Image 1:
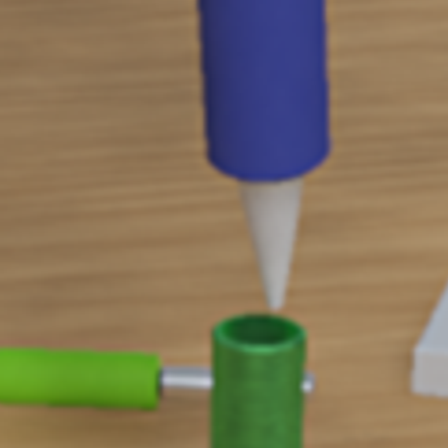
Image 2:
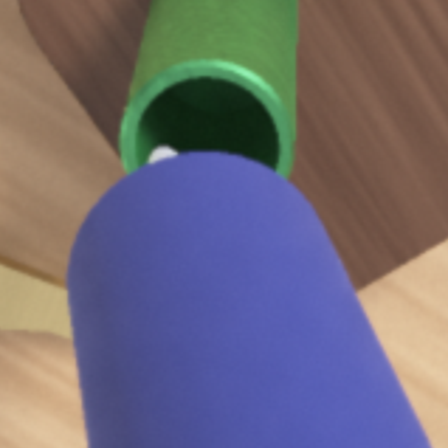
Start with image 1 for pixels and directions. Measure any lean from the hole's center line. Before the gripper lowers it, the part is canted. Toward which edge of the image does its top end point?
Left
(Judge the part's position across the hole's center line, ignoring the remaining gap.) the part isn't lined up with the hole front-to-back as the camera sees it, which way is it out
back, away from the camera
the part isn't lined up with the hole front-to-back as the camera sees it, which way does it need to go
forward, toward the camera
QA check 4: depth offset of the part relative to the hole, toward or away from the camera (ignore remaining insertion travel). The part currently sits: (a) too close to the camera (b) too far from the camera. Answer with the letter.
b
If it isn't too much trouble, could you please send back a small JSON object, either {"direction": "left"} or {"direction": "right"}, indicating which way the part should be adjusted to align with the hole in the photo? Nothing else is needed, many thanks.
{"direction": "left"}
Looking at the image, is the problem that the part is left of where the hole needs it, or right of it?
It's right of it.
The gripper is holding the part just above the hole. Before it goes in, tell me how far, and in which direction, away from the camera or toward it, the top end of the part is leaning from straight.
9 degrees, toward the camera
